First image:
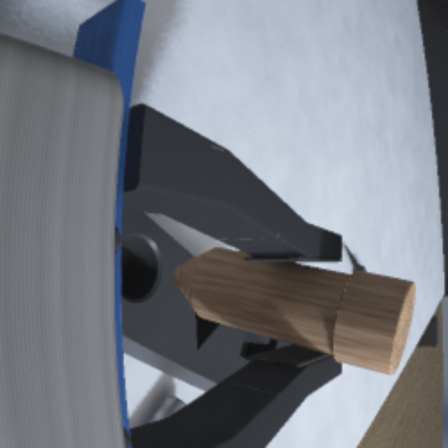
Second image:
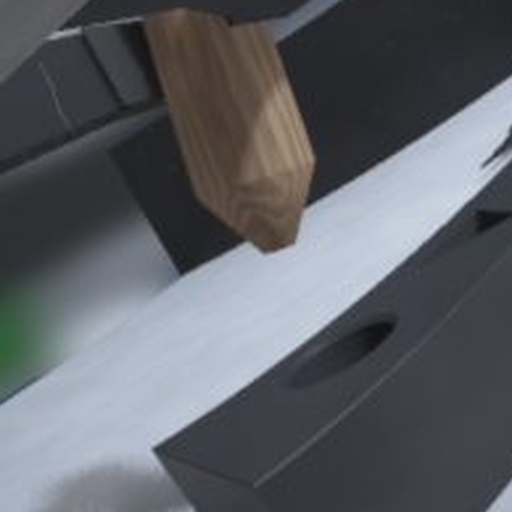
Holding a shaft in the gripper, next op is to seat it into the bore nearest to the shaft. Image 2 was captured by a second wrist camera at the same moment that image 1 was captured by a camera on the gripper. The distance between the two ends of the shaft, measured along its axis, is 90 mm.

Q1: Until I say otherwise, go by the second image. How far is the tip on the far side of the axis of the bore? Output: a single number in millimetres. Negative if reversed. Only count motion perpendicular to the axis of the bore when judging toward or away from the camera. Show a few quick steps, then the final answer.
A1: The second image: tip at (279, 248), bore at (338, 350)
The first image: tip at (179, 274), bore at (137, 268)
Let g be the gap along the axis, d the offset away from the second image's camera, and s the offset to the right in the second image
s ≈ 1.2 mm
In the second image it looks 26.6 mm out along the axis: 0.96 g + 0.29 d = 26.6
In the first image it looks 2.6 mm across the axis (down is positive): -0.53 d + 0.85 s = 2.6
Solving: g = 28.6 mm, d = -3.0 mm
Answer: -3.0
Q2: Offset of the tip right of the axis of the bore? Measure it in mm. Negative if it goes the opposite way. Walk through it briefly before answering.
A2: Tip at (279, 248), bore at (338, 350)
Gap along the axis ≈ 28.6 mm
Pushed straight in, it lands at (344, 350)
Its miss has a component of 5.5 px right
Scale that way ≈ 4.45 px/mm
Offset = 5.5 / 4.45 = 1.2 mm
Answer: 1.2
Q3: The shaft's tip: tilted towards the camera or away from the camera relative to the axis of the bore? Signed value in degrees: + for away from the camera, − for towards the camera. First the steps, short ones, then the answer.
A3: If it were straight, the shaft would be seen about 84° from end-on
It's seen about 83° from end-on
Its tail end leans 84 - 83 = 1° towards the camera, so its tip points away from the camera
Answer: 1
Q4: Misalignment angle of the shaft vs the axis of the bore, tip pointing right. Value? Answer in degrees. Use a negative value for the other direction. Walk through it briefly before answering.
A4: Tip at (279, 248)
50 mm back along its center line: (210, 42)
If it were straight, that would be at (167, 61)
The difference has a component of 47.6 px right
At about 4.31 px/mm, that's 47.6 / 4.31 = 11.0 mm
Its tail end leans asin(11.0 / 50) = 13° that way, so its tip points left
Answer: -13
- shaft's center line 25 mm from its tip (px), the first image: (231, 287)
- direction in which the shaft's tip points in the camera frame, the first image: [-0.93, -0.19, 0.32]
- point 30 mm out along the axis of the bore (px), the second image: (270, 245)
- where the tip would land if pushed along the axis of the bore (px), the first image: (134, 273)
